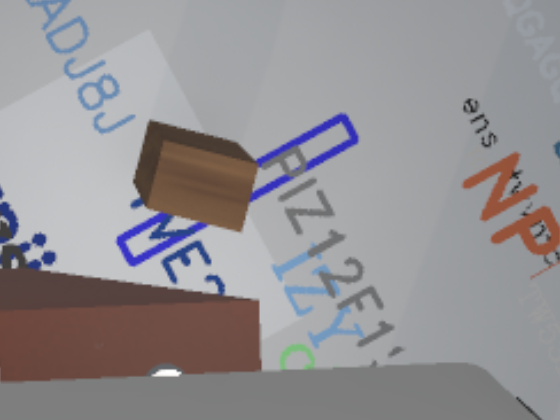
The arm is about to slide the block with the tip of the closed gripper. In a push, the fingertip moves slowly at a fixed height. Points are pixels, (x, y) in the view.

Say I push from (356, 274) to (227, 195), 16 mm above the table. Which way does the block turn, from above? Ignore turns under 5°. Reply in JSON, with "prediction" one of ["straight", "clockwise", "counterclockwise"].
{"prediction": "straight"}
